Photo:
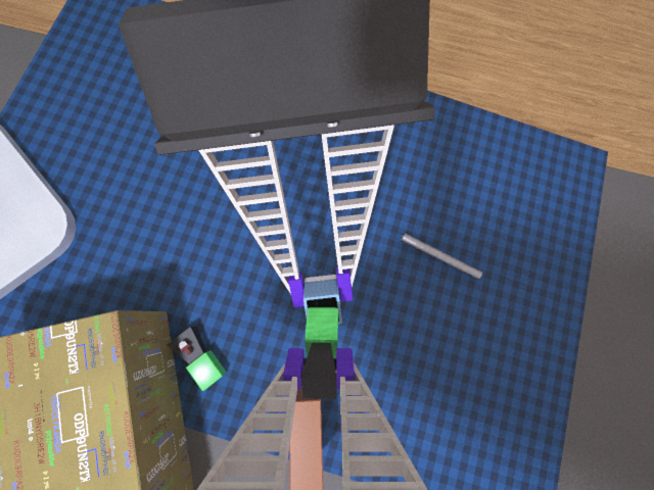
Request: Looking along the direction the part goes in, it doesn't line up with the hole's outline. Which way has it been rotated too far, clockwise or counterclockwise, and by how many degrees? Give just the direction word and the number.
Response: clockwise 5.8
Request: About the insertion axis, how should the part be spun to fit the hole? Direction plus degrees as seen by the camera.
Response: CCW 5.8°
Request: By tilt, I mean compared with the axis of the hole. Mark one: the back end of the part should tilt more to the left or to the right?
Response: right
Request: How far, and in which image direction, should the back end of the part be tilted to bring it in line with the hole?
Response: 4.0° to the right
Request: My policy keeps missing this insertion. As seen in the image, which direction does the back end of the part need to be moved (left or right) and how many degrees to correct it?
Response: Right, 4.0 degrees
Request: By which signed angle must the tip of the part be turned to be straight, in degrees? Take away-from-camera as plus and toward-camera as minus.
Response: +18.8°
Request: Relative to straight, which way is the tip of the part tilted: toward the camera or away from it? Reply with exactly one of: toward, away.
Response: toward
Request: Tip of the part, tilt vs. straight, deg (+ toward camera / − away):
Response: 18.8°
